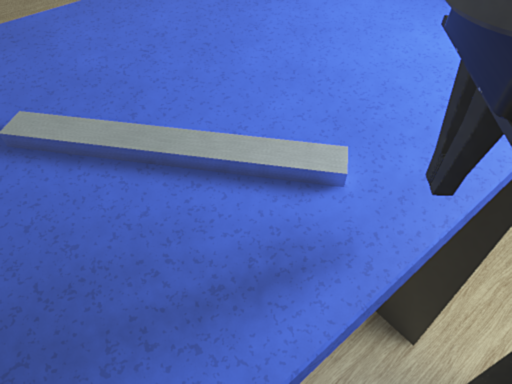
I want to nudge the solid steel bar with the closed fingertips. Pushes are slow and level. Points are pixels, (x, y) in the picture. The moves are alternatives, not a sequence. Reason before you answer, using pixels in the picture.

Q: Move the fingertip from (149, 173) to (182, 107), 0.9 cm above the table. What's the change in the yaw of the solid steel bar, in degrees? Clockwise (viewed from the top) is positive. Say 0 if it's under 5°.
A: Center of mass: (170, 146)
Looking along the push, its line passes 0.6 cm left of the center of mass.
Pushing on the left turns it clockwise.
Answer: 24

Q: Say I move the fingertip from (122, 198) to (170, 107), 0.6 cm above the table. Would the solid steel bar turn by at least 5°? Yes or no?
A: Center of mass: (170, 146)
Looking along the push, its line passes 1.7 cm left of the center of mass.
Pushing on the left turns it clockwise.
Answer: Yes
